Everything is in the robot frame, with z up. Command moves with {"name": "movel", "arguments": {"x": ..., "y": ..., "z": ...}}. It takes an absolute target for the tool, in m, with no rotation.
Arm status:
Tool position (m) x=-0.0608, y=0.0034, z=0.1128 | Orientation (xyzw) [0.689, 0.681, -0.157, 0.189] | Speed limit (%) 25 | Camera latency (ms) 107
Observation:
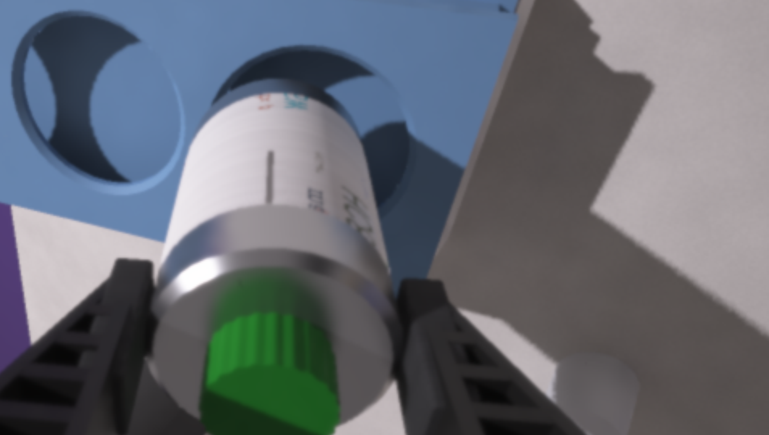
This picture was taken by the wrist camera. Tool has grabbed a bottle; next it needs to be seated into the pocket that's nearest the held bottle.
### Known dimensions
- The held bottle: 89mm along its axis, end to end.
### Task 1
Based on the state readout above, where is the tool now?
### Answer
x=-0.0608, y=0.0034, z=0.1128
